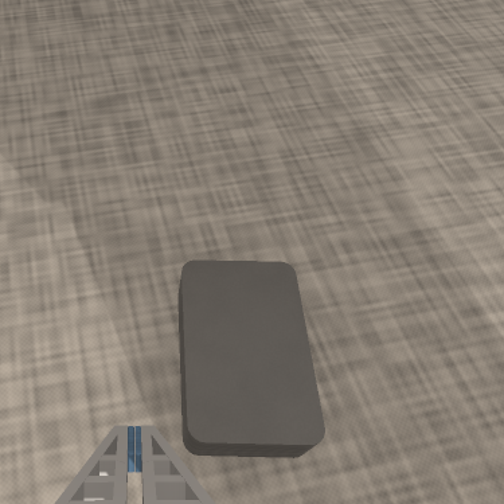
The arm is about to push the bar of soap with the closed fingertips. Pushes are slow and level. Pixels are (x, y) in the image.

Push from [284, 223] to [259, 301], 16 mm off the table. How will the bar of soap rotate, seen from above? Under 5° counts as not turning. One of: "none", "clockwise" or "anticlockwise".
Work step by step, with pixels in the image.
In the image, it goes mostly down.
The center of mass is at [241, 353]. Projected to the push's height, it's at [243, 349].
The push's line passes through the center of mass.
Pushing down, through the center of mass, slides it with almost no turn.
Answer: none
